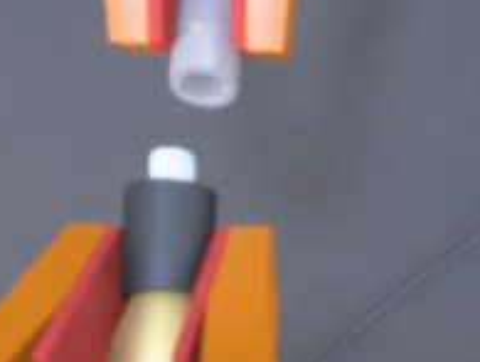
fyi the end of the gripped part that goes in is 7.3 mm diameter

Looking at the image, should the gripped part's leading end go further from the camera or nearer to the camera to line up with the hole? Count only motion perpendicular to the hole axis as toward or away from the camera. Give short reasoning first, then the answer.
Tip at (172, 156), hole at (203, 87)
Gap along the axis ≈ 16.6 mm
Pushed straight in, it lands at (182, 76)
Its miss has a component of 6.3 px nearer to the camera
Scale that way ≈ 3.31 px/mm
Offset = 6.3 / 3.31 = 1.9 mm
Answer: further
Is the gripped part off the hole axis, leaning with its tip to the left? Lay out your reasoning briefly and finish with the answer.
Tip at (172, 156)
30 mm back along its center line: (166, 326)
If it were straight, that would be at (154, 318)
The difference has a component of 13.3 px to the right
At about 6.41 px/mm, that's 13.3 / 6.41 = 2.1 mm
Its rear end leans asin(2.1 / 30) = 4° that way, so its tip points to the left
Answer: yes
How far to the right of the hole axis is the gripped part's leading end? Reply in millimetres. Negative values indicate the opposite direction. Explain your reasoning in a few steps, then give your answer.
Tip at (172, 156), hole at (203, 87)
Gap along the axis ≈ 16.6 mm
Pushed straight in, it lands at (182, 76)
Its miss has a component of 22.4 px to the left
Scale that way ≈ 5.73 px/mm
Offset = 22.4 / 5.73 = 3.9 mm
Answer: -3.9
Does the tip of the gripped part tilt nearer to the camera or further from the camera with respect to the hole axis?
nearer
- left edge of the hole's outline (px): (180, 83)
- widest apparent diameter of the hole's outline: 46 px
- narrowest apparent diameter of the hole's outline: 27 px
